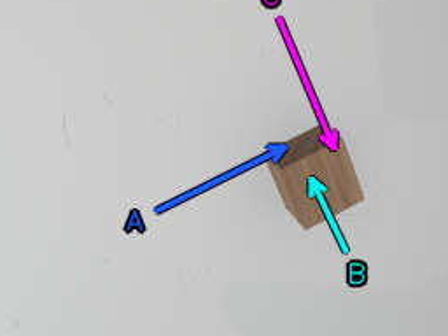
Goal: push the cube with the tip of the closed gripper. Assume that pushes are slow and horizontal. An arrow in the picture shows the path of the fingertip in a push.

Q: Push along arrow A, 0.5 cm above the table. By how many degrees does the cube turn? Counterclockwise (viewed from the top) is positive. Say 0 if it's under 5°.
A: -40
